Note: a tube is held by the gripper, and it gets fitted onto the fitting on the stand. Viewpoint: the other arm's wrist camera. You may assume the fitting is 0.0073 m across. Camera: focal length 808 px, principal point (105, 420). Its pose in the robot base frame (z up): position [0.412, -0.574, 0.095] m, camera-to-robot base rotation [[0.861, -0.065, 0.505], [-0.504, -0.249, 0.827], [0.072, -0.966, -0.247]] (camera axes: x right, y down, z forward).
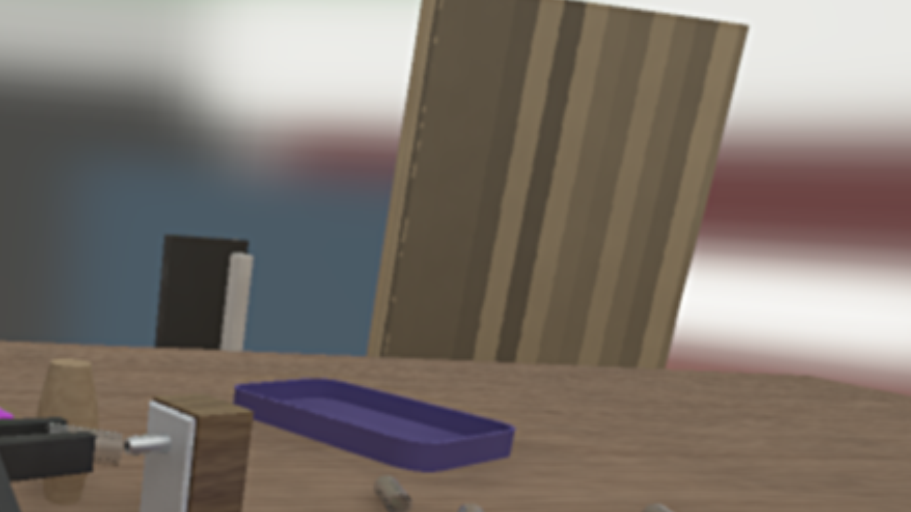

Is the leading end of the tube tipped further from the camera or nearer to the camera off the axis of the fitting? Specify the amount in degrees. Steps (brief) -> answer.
If it were straight, the tube would be seen about 59° from end-on
It's seen about 74° from end-on
Its back end leans 74 - 59 = 15° further from the camera, so its leading end points nearer to the camera
=> Nearer, 15 degrees
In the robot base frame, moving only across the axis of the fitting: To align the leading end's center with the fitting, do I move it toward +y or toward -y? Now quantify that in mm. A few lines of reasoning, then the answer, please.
Move toward the bottom of the picture ≈ -0.8 mm, along [0.00, -0.33, -0.95]
Move further from the camera ≈ 5.9 mm, along [0.00, 0.95, -0.33]
y: -0.8 × -0.33 + 5.9 × 0.95 = 5.9 mm
=> +y, 5.9 mm
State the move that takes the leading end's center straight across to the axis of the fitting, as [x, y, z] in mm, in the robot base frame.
[0.0, 5.9, -1.1]
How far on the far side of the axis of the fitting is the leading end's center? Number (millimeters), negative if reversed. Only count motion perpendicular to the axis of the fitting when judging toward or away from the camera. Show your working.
Leading end at (118, 449), fitting at (127, 446)
Gap along the axis ≈ 7.3 mm
Pushed straight on, it lands at (136, 448)
Its miss has a component of 9.0 px nearer to the camera
Scale that way ≈ 1.52 px/mm
Offset = 9.0 / 1.52 = 5.9 mm
=> -5.9
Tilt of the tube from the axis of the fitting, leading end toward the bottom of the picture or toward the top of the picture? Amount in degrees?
Down, 13 degrees
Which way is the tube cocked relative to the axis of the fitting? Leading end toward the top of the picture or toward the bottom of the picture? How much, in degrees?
Down, 13 degrees
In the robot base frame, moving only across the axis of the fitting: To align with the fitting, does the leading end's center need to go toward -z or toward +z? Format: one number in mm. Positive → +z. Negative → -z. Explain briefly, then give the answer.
Move toward the bottom of the picture ≈ -0.8 mm, along [0.00, -0.33, -0.95]
Move further from the camera ≈ 5.9 mm, along [0.00, 0.95, -0.33]
z: -0.8 × -0.95 + 5.9 × -0.33 = -1.2 mm
=> -1.2
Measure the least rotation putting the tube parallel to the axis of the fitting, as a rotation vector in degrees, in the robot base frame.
[0, -8, 18]
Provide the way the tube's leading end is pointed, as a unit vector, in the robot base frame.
[0.94, -0.31, -0.13]
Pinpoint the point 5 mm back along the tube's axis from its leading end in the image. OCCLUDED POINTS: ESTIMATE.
(104, 447)
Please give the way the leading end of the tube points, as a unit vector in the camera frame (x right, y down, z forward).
[0.96, 0.14, 0.25]
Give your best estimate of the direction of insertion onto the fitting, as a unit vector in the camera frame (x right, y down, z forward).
[0.86, -0.07, 0.51]
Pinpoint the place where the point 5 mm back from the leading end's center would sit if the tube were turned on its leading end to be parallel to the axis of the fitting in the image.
(105, 451)
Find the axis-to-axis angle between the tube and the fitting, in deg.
20 degrees
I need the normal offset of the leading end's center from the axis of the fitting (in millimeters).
6.0 mm
